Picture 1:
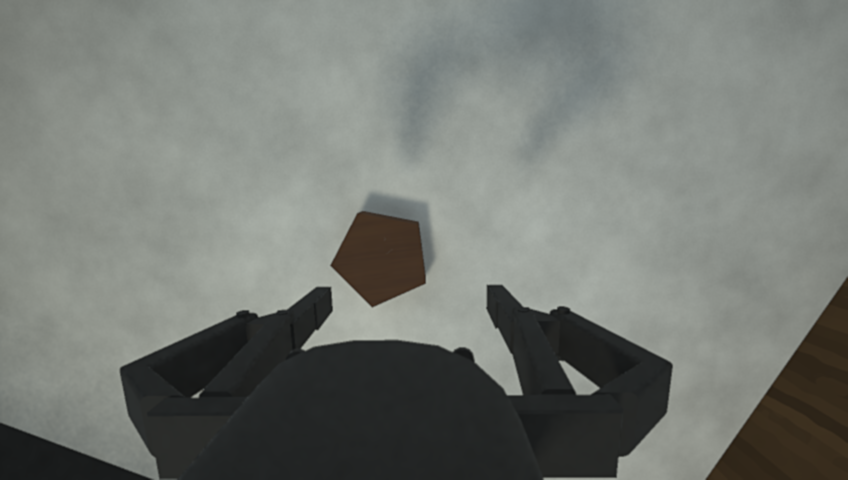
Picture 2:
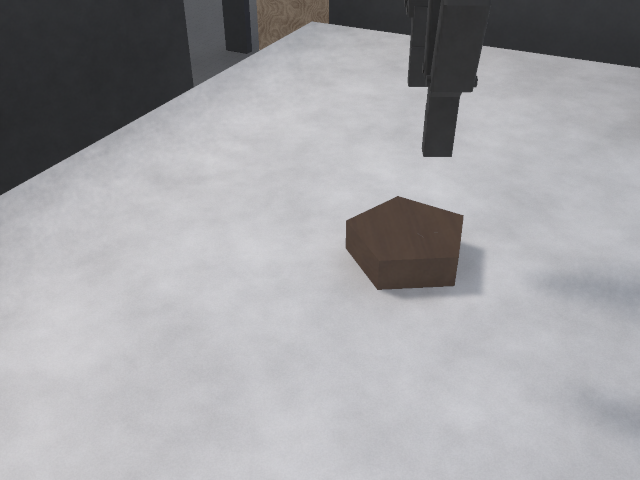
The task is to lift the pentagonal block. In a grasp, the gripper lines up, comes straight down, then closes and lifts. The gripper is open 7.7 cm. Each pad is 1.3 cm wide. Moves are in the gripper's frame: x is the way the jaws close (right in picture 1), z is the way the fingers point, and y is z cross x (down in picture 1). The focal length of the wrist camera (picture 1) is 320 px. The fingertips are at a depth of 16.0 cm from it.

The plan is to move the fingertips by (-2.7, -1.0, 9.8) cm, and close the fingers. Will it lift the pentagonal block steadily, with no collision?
Yes
